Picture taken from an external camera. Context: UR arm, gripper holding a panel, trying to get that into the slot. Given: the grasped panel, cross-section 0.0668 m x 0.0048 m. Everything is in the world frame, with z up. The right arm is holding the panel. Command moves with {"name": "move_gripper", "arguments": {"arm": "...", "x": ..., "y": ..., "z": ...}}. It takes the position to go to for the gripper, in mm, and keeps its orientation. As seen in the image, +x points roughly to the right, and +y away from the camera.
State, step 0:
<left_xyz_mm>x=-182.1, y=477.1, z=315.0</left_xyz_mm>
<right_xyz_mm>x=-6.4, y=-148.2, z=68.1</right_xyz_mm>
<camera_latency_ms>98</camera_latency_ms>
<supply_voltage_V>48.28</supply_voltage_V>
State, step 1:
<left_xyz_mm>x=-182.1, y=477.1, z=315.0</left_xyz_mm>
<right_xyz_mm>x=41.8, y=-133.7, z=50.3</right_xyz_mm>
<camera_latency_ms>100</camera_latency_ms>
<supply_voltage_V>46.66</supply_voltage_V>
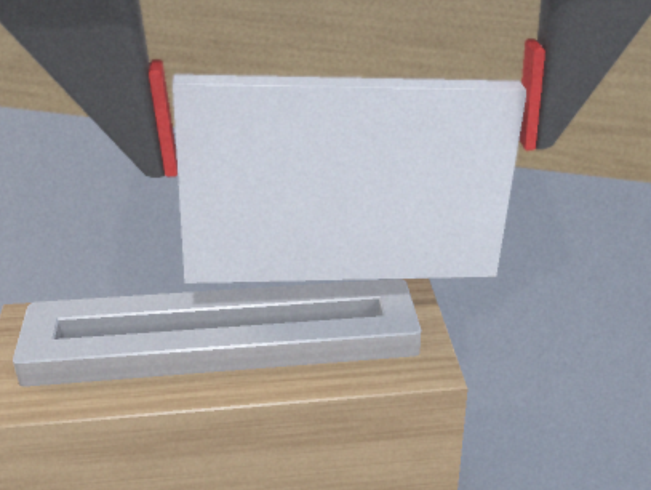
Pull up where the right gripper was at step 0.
x=-6.4, y=-148.2, z=68.1

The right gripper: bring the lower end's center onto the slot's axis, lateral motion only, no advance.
{"name": "move_gripper", "arguments": {"arm": "right", "x": 15.5, "y": -134.6, "z": 50.3}}
